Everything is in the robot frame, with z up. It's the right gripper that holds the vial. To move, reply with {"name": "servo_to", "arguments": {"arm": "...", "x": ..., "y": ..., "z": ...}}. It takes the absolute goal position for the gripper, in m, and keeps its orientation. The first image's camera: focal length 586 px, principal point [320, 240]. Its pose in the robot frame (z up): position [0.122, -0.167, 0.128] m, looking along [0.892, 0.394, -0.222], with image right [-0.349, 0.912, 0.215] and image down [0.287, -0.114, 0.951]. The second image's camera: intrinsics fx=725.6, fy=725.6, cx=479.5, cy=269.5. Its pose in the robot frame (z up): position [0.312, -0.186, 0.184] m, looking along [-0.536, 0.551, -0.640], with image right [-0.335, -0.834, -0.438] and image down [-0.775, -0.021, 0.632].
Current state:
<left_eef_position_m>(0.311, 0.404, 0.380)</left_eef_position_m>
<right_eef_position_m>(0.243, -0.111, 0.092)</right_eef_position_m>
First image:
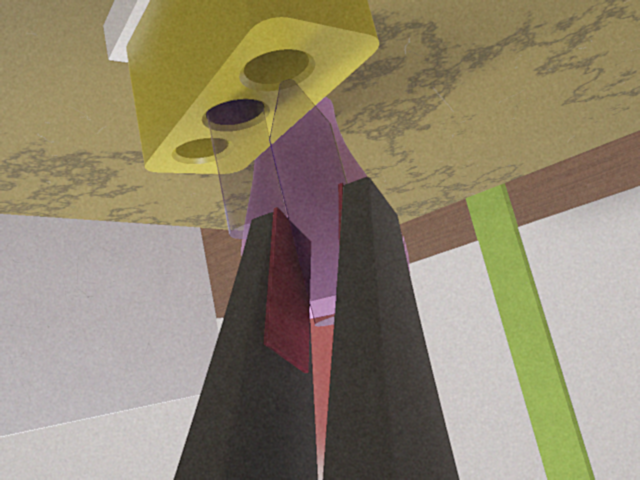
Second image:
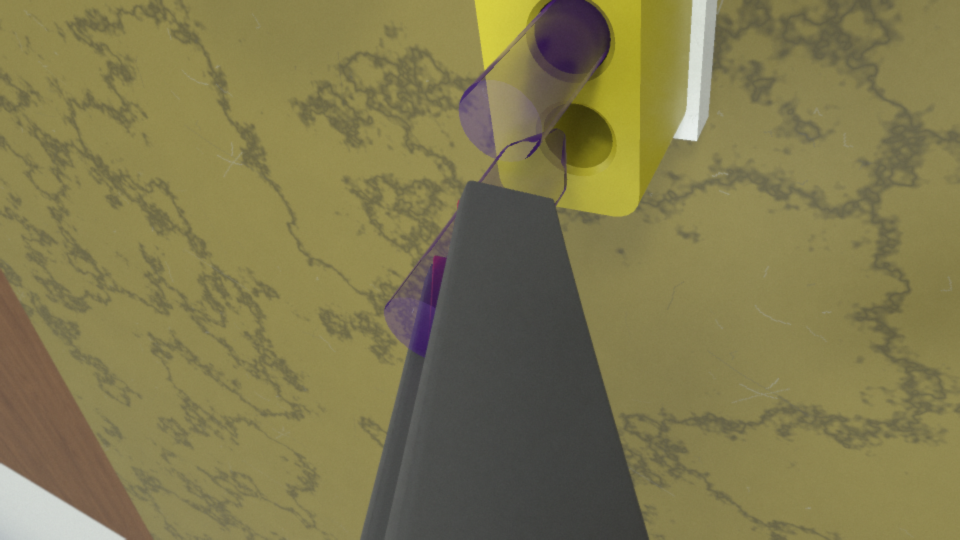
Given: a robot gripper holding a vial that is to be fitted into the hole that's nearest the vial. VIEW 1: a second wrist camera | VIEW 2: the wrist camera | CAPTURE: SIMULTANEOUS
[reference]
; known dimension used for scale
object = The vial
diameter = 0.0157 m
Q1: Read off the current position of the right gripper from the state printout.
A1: (0.243, -0.111, 0.092)
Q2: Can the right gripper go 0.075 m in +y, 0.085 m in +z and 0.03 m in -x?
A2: {"name": "servo_to", "arguments": {"arm": "right", "x": 0.213, "y": -0.036, "z": 0.177}}
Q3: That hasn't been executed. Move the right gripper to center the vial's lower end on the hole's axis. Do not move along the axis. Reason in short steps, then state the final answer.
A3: Now at (0.243, -0.111, 0.092)
Move by (-0.002, -0.003, 0.000)
x: 0.243 - 0.002 = 0.241
y: -0.111 - 0.003 = -0.114
z: 0.092 + 0.000 = 0.092
Final answer: {"name": "servo_to", "arguments": {"arm": "right", "x": 0.241, "y": -0.114, "z": 0.092}}
